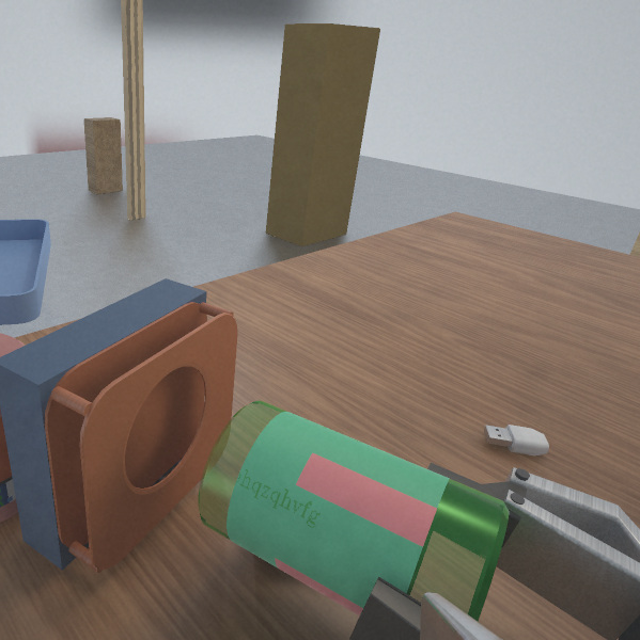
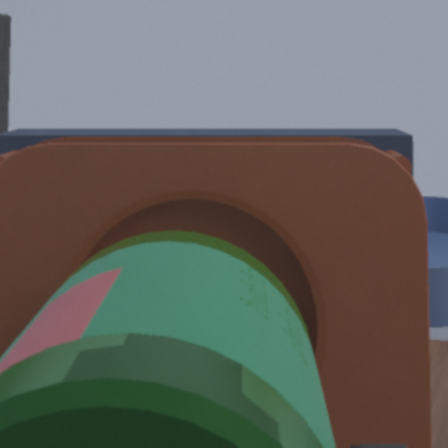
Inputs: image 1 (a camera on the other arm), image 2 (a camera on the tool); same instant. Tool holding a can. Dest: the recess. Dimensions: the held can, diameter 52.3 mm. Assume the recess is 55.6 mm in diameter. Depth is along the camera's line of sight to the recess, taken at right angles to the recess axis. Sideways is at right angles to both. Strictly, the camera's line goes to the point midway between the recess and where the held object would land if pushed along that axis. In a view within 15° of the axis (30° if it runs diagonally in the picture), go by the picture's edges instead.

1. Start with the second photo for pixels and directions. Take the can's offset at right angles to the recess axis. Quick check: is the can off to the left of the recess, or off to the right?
It's off to the left.
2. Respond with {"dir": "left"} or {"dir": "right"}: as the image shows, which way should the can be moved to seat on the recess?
{"dir": "right"}
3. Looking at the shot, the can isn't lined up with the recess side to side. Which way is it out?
Left
